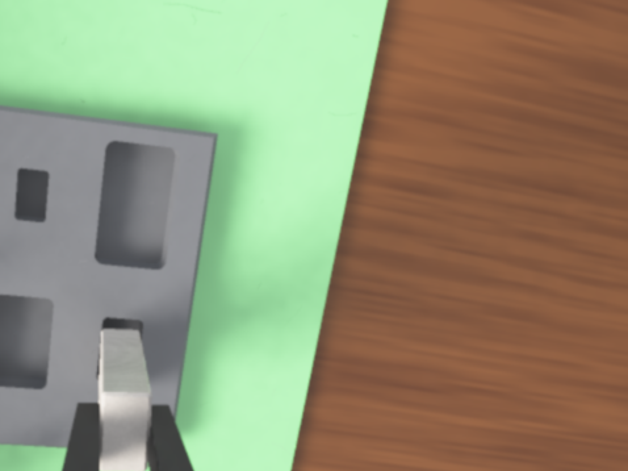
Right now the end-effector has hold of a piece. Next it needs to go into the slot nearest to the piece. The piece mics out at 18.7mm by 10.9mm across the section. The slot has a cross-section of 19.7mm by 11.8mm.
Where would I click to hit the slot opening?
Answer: (119, 350)
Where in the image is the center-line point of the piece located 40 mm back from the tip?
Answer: (123, 415)
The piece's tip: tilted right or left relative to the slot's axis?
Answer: right
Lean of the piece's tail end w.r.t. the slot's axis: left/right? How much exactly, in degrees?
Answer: left, 2.3 degrees
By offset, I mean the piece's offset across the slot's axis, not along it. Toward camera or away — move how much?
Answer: 2.0 mm toward the camera.
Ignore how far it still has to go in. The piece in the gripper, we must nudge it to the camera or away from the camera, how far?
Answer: To the camera, 2.0 mm.
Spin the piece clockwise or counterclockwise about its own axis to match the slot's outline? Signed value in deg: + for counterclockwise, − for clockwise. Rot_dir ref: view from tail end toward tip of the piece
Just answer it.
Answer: -3.6
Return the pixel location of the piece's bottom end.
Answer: (119, 359)
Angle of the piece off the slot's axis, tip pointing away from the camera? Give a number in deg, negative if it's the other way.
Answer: 2.1
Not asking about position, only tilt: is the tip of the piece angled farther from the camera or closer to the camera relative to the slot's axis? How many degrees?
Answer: farther, 2.1 degrees
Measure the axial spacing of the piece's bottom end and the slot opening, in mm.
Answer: 1.6 mm
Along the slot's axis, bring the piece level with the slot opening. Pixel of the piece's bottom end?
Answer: (118, 357)
